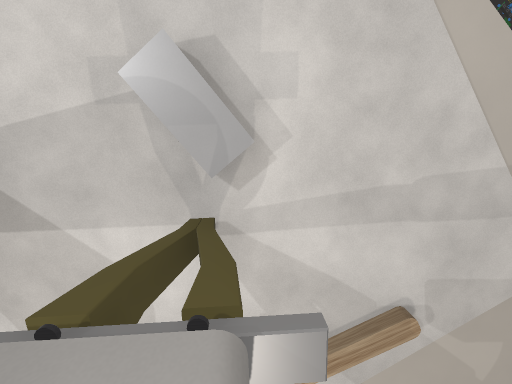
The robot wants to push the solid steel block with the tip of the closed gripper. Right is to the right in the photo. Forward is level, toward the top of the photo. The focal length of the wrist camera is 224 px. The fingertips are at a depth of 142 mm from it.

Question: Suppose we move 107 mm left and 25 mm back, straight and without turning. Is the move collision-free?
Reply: Yes.

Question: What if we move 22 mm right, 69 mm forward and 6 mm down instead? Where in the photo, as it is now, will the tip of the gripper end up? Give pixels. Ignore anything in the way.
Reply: (236, 117)
